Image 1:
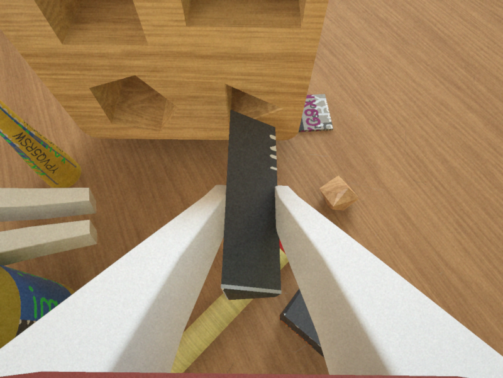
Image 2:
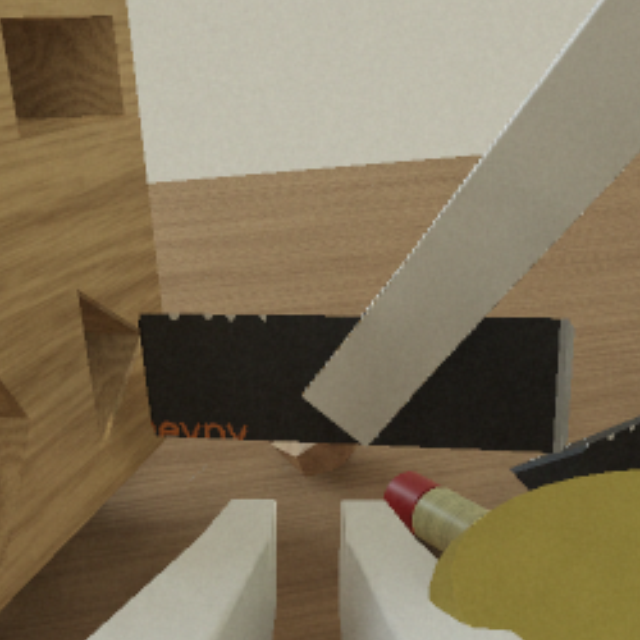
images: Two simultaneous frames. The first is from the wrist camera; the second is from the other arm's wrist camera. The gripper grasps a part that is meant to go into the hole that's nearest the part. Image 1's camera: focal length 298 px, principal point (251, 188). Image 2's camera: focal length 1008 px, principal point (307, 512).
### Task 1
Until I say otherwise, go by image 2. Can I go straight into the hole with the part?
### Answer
Yes. It's lined up and straight, so guide it straight in.
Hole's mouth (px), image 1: (245, 108)
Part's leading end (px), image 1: (246, 125)
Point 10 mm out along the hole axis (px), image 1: (245, 123)
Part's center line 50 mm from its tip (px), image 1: (244, 217)
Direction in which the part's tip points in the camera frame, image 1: [0.01, -0.89, 0.46]
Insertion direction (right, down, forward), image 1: [0.01, -0.89, 0.45]
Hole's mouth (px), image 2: (110, 359)
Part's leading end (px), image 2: (156, 364)
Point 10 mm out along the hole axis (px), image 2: (155, 360)
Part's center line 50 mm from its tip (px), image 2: (397, 370)
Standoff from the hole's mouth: 9.8 mm
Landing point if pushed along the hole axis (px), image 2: (112, 363)
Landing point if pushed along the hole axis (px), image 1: (246, 110)
